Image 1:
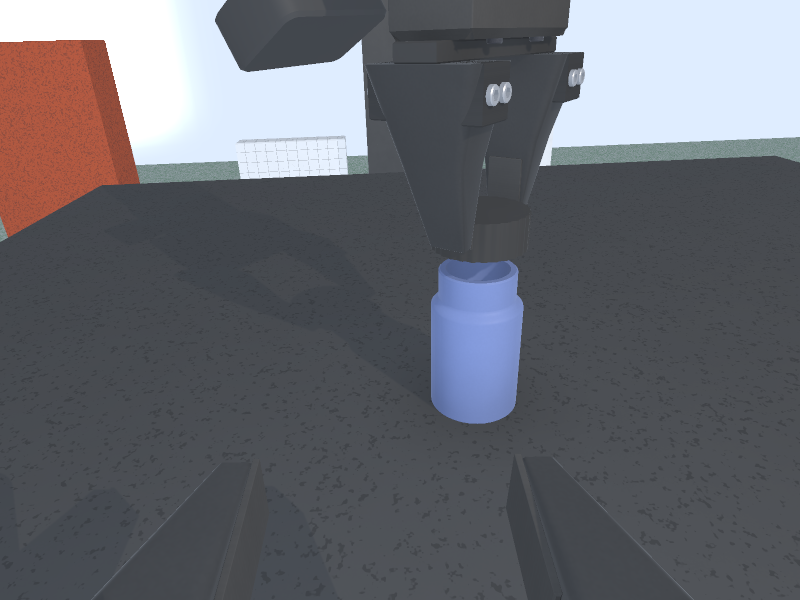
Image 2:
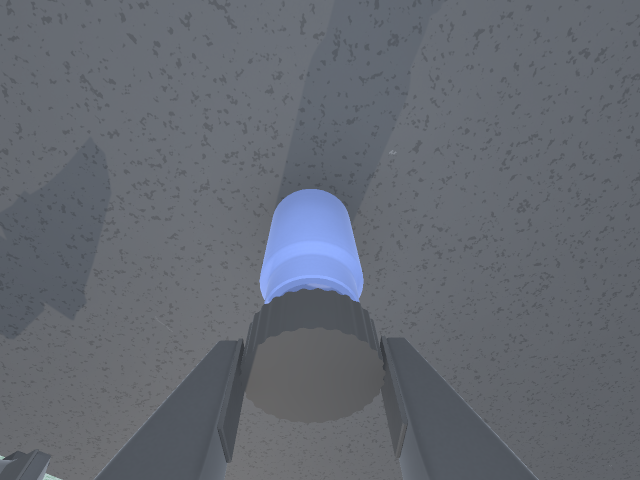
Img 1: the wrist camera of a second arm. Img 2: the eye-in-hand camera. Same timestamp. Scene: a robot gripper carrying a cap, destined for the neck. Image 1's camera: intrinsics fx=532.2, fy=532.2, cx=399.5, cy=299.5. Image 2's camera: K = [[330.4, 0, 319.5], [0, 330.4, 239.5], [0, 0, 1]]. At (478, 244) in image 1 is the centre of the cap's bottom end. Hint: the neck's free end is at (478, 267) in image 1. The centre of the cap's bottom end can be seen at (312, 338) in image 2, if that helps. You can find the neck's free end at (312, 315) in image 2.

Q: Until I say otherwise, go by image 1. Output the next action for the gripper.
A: It's lined up and straight, so push it straight on.
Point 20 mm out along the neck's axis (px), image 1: (479, 221)
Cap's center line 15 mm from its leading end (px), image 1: (480, 209)
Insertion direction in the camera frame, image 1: [0.03, 0.90, 0.44]
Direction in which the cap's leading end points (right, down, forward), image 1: [0.03, 0.90, 0.44]
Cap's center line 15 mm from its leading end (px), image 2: (312, 380)
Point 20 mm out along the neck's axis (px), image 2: (312, 364)
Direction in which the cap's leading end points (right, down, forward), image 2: [-0.03, -0.50, 0.86]
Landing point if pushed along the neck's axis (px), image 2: (312, 315)
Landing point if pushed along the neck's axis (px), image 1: (478, 267)
